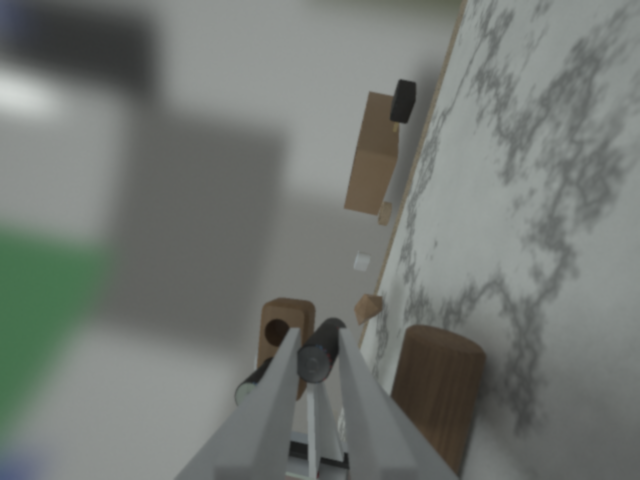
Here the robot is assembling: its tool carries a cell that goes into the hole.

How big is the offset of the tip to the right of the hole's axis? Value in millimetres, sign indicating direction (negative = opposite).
31.5
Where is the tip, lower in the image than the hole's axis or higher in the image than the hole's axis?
higher
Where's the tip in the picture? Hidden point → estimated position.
(333, 330)
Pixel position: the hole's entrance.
(277, 332)
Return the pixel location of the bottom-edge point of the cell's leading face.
(333, 344)
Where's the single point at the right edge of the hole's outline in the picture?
(290, 333)
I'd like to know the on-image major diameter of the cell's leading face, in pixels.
28 px
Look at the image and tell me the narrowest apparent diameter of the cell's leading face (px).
26 px
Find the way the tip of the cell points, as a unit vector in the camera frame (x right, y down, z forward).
[0.20, 0.04, 0.98]
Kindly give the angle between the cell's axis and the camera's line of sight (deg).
16.4 degrees
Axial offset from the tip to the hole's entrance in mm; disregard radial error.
1.7 mm
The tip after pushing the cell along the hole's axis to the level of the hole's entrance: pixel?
(334, 330)
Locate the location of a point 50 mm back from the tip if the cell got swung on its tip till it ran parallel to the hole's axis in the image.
(312, 364)
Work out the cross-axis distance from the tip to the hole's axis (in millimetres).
31.6 mm
